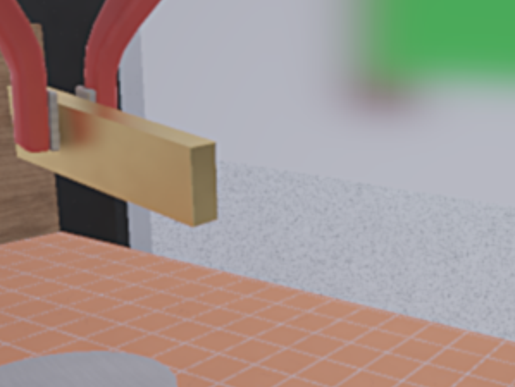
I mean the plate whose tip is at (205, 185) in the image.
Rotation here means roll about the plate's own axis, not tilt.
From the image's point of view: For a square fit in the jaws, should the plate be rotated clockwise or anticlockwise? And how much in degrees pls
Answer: 4° clockwise
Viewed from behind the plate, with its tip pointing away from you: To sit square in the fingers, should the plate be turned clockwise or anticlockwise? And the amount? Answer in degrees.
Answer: 4° anticlockwise
